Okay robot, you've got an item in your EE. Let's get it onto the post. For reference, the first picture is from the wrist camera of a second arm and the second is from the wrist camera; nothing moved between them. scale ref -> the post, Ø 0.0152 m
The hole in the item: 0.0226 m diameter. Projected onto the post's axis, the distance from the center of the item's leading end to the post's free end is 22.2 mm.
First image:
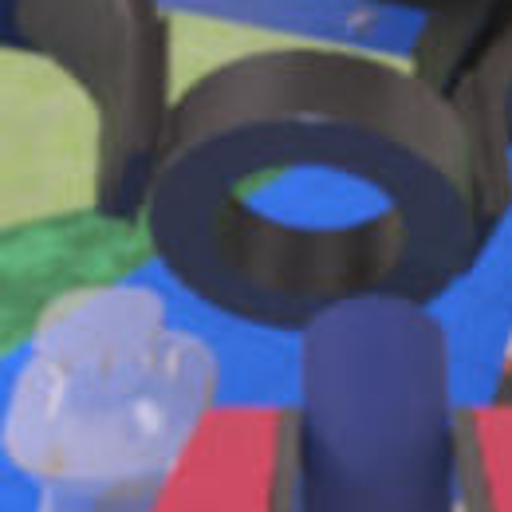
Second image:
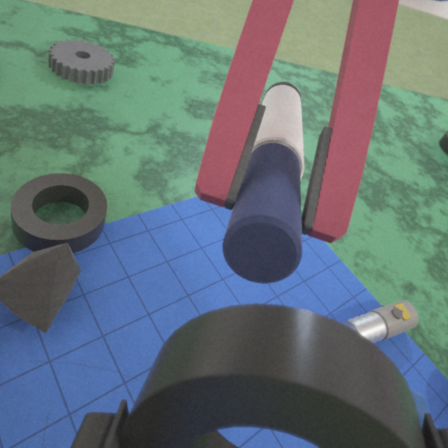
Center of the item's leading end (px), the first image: (308, 234)
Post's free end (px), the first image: (374, 335)

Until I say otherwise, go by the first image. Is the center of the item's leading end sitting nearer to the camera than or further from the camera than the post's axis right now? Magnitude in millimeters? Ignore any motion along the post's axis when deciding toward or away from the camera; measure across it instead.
Further, 9.8 mm

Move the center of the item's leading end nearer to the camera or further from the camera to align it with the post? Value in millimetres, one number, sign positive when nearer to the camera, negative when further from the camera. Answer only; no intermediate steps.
9.8
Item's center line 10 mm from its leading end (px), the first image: (314, 172)

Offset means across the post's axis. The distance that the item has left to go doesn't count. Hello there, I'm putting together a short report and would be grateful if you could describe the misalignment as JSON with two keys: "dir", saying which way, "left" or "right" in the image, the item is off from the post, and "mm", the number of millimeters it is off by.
{"dir": "left", "mm": 7.3}
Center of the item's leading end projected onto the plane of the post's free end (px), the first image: (305, 389)
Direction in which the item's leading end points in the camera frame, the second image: [0.19, -0.36, 0.92]

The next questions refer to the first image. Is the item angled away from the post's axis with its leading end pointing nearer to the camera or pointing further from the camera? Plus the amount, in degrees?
Nearer, 1°
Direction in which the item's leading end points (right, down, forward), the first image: [-0.06, 0.74, -0.67]
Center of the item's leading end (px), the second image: (276, 409)

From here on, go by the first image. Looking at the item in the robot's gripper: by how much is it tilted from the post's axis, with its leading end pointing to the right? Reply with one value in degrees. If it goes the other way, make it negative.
-3
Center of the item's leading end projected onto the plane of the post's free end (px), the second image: (281, 304)
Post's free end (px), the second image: (261, 253)
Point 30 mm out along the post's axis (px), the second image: (241, 396)
